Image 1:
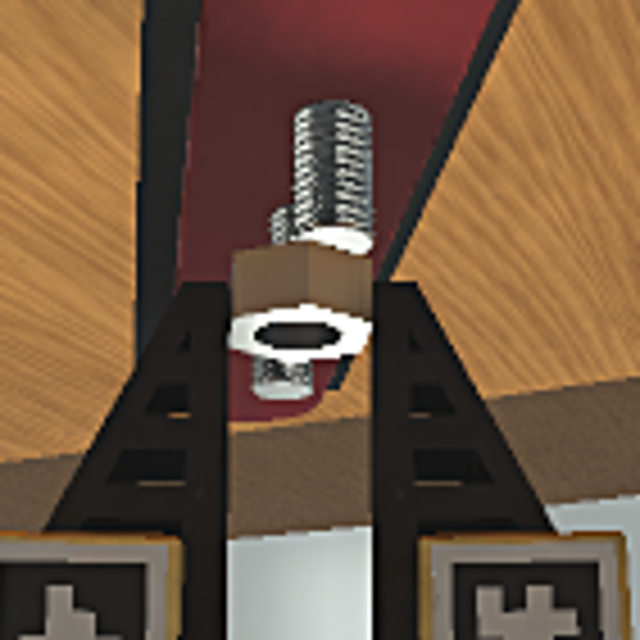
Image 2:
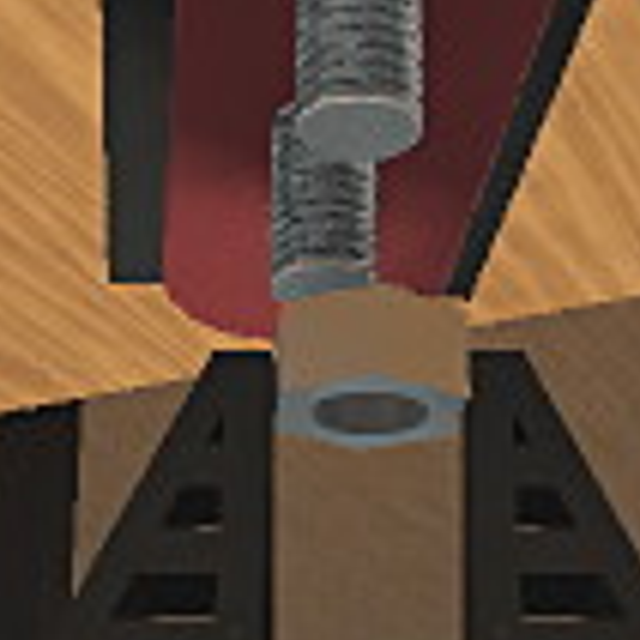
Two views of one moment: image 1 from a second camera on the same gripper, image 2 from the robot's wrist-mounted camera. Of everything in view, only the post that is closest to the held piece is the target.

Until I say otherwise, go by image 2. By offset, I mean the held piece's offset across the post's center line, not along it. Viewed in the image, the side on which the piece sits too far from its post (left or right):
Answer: Right
